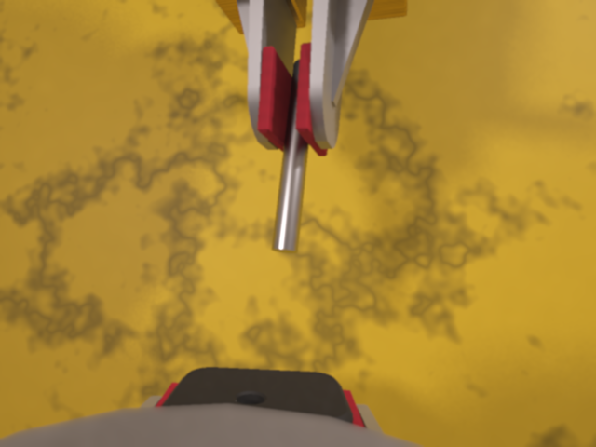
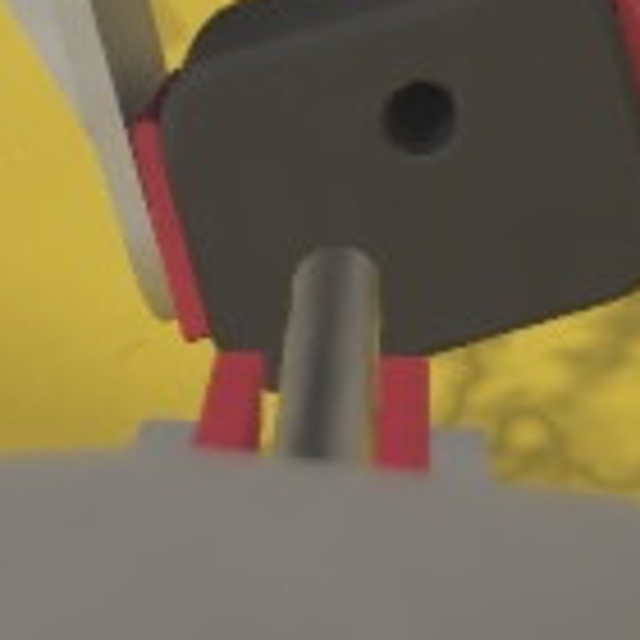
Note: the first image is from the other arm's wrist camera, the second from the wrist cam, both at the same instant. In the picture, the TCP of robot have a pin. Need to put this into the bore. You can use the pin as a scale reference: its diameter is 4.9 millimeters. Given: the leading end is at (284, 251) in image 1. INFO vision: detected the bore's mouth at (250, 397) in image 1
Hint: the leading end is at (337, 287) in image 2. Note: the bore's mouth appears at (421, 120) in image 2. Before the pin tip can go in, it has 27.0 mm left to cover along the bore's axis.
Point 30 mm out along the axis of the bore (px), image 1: (261, 233)
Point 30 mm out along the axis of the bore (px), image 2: (422, 303)
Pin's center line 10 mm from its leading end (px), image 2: (327, 404)
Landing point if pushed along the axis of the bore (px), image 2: (355, 125)
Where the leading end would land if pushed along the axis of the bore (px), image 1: (275, 400)
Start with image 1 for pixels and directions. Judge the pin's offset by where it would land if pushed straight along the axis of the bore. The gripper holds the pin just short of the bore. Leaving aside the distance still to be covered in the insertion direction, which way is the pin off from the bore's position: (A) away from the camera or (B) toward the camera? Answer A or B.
B
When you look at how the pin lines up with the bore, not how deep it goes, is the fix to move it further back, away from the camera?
Yes
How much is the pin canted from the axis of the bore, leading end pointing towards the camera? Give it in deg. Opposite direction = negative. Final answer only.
+9
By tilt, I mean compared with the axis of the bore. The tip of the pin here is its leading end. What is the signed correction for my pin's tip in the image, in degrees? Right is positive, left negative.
3°
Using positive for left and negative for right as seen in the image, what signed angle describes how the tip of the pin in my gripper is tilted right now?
3°
